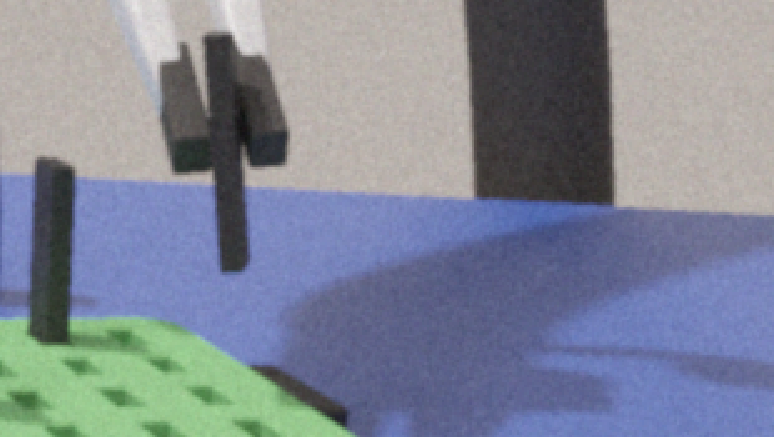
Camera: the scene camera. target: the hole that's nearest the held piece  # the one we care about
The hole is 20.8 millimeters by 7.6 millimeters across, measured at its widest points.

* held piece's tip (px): (235, 269)
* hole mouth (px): (211, 394)
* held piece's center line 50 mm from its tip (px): (220, 63)
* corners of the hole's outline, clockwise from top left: (183, 385), (212, 384), (239, 403), (209, 404)
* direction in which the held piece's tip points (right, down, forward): [0.07, 0.99, 0.09]
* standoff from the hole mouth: 30 mm
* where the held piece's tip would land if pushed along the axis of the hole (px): (229, 390)
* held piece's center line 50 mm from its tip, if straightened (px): (246, 63)
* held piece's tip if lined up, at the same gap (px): (217, 272)
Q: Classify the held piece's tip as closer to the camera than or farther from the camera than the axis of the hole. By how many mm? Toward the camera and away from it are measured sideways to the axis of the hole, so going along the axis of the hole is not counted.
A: Unclear from this view: somewhere between 5 mm closer and 8 mm farther. I'd look again from closer, or from another side.
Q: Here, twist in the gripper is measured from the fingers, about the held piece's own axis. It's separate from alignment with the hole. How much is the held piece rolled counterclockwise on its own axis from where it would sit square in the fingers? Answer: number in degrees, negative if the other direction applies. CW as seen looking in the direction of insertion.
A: -14
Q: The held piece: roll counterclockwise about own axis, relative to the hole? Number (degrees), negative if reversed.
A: -23
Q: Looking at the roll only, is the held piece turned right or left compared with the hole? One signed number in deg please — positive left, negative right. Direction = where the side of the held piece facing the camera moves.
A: 23
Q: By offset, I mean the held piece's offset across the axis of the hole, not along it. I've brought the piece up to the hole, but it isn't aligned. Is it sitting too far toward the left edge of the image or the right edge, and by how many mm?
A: The right edge, 4 mm
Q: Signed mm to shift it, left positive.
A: 4 mm
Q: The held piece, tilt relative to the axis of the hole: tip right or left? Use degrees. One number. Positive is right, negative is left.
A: 7
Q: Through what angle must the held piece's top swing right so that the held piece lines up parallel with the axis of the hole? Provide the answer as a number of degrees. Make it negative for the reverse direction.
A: 7
